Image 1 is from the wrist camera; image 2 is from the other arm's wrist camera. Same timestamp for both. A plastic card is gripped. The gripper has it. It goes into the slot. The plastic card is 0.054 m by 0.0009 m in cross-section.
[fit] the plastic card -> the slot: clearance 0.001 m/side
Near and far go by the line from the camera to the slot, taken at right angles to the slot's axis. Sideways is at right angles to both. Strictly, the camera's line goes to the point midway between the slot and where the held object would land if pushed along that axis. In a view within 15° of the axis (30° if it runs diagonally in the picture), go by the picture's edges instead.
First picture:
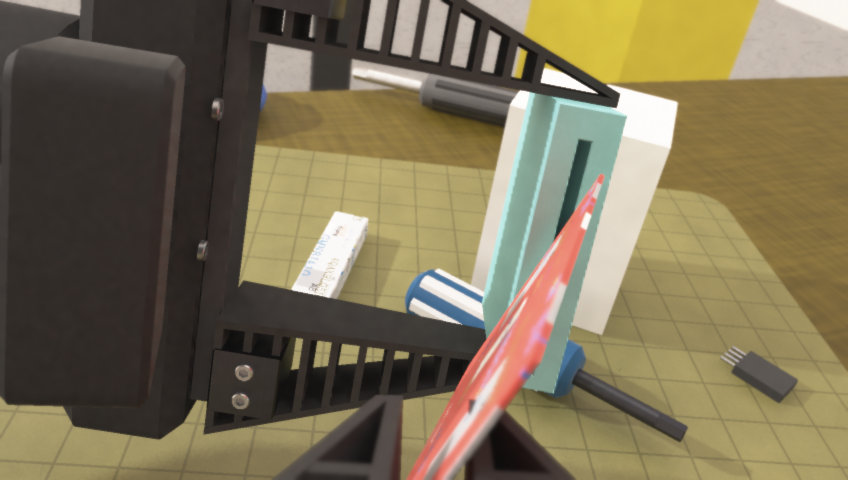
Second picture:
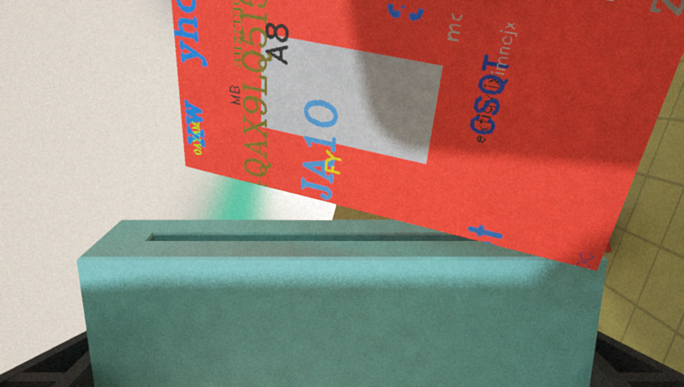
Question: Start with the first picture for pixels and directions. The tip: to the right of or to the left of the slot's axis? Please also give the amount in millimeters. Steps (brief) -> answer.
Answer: Tip at [532, 276], slot at [554, 263]
Gap along the axis ≈ 5.2 mm
Pushed straight in, it lands at [529, 268]
Its miss has a component of 25.1 px to the left
Scale that way ≈ 4.49 px/mm
Offset = 25.1 / 4.49 = 5.6 mm
So: 5.6 mm left
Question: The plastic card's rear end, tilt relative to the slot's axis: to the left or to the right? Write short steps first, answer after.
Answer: Tip at [532, 276]
50 mm back along its center line: [479, 383]
If it were straight, that would be at [571, 384]
The difference has a component of 84.6 px to the left
At about 6.55 px/mm, that's 84.6 / 6.55 = 12.9 mm
Its rear end leans asin(12.9 / 50) = 15° that way, so its tip points to the right
So: Left
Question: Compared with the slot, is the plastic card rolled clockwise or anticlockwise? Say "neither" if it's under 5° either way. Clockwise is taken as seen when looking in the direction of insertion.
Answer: Clockwise
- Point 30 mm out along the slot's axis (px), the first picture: [578, 313]
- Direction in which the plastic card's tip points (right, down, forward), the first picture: [0.30, -0.28, 0.91]
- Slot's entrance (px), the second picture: [353, 236]
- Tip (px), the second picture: [372, 212]
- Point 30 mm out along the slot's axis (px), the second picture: [354, 8]
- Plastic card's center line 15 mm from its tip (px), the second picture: [386, 103]
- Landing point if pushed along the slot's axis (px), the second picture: [372, 251]
